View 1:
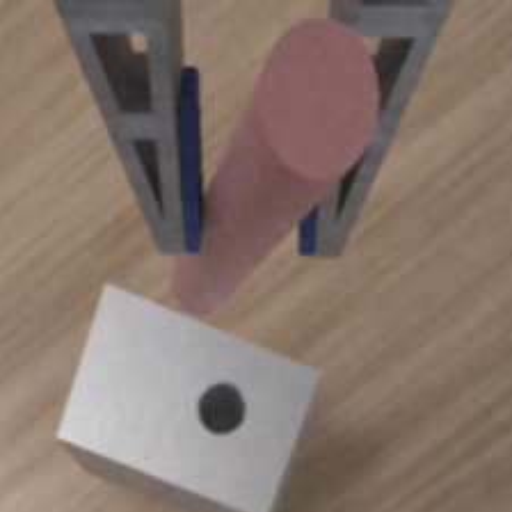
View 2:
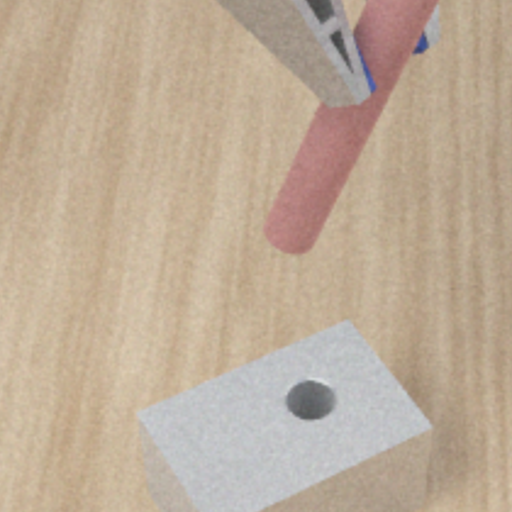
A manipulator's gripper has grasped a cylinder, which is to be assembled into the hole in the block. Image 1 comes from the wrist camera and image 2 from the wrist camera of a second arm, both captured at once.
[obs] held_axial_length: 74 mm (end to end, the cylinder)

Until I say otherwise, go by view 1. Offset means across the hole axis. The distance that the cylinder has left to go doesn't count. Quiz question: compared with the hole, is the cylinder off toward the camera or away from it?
Away from it
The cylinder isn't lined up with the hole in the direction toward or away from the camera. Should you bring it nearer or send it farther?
Nearer
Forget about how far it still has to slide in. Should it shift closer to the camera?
Yes
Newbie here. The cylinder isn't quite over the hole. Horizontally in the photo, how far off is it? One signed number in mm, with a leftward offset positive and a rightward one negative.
+1 mm
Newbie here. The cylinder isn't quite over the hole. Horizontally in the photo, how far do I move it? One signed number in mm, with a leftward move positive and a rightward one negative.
-1 mm
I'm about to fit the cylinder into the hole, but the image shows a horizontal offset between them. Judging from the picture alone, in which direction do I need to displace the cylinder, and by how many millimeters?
Right, 1 mm.
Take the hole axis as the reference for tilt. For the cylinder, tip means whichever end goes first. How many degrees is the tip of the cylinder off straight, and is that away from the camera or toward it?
17°, away from the camera
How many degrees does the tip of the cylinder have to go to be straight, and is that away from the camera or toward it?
17°, toward the camera
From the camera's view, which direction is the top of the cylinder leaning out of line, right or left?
Right
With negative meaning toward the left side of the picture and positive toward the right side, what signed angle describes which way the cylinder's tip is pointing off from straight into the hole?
-9°
